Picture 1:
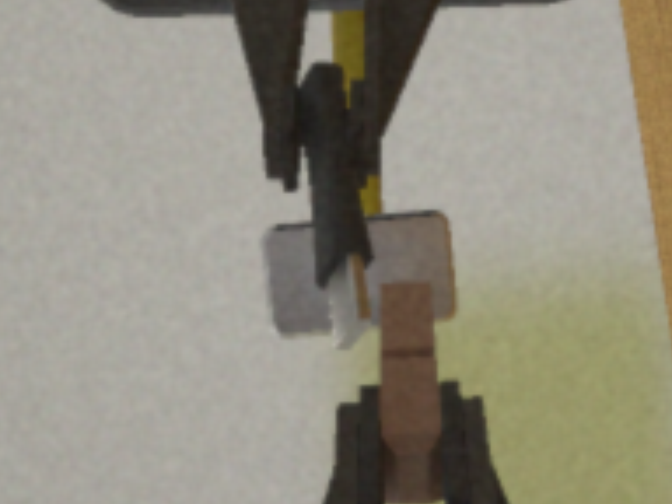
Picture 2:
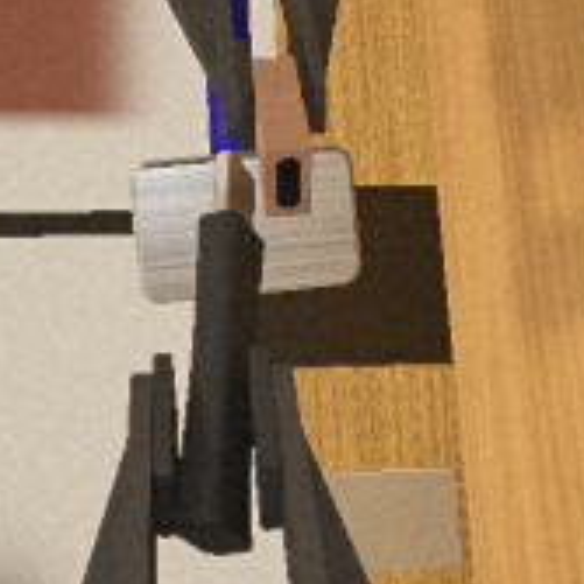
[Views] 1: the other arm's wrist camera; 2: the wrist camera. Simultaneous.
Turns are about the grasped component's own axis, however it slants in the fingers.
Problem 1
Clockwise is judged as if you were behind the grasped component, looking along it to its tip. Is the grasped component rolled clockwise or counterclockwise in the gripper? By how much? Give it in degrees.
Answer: 28° counterclockwise
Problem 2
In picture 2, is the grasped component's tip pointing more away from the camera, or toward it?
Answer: Away
